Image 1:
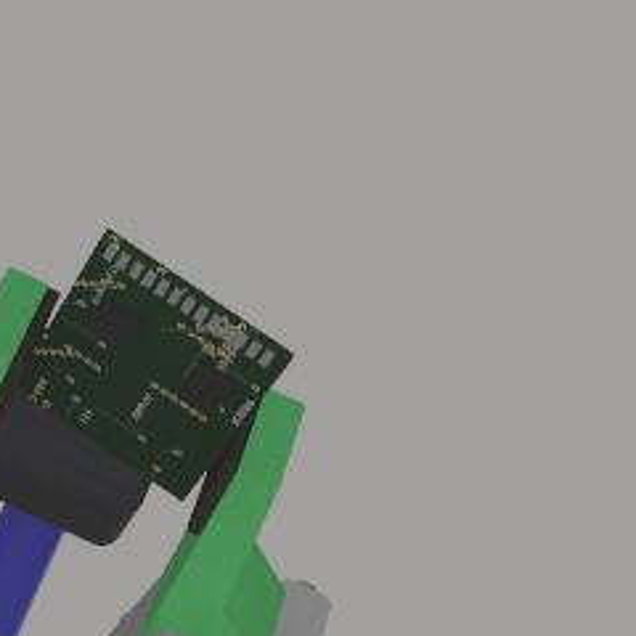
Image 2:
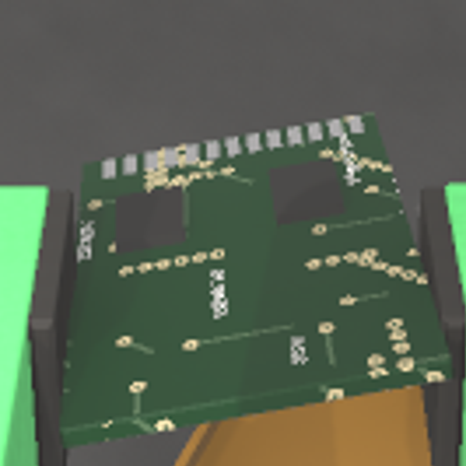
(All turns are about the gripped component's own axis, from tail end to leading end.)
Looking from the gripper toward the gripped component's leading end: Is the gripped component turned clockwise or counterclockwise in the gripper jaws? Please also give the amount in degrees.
counterclockwise, 8.8°
